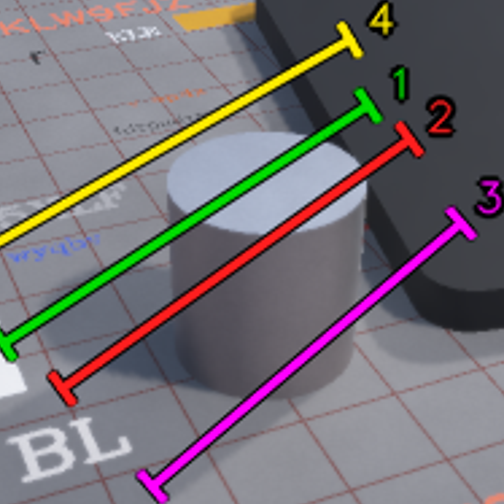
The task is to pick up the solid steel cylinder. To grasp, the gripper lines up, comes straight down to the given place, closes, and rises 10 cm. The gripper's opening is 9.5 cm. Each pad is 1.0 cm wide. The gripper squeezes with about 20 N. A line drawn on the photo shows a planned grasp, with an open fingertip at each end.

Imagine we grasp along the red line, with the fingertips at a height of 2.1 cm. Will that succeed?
Yes
